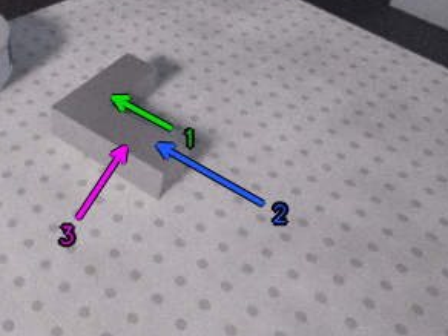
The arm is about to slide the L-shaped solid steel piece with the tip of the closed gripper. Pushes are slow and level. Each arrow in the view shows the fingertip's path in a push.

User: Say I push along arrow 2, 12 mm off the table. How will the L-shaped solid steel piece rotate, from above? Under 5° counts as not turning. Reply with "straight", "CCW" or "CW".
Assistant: straight
